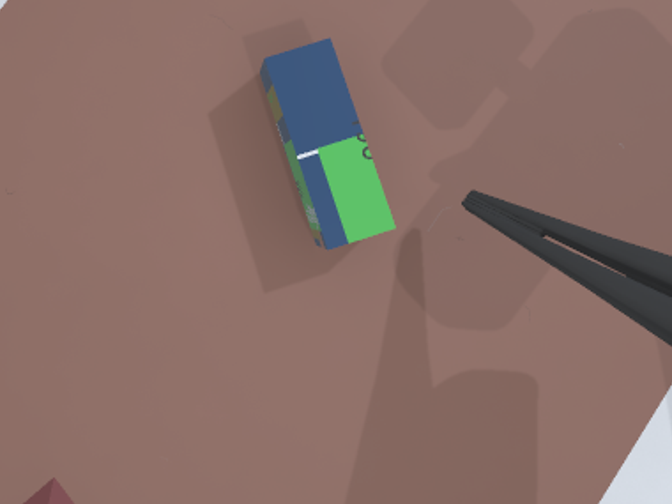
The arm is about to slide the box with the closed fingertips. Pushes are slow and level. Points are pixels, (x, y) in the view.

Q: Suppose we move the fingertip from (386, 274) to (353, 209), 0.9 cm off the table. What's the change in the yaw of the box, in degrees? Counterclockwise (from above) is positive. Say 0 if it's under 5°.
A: 0
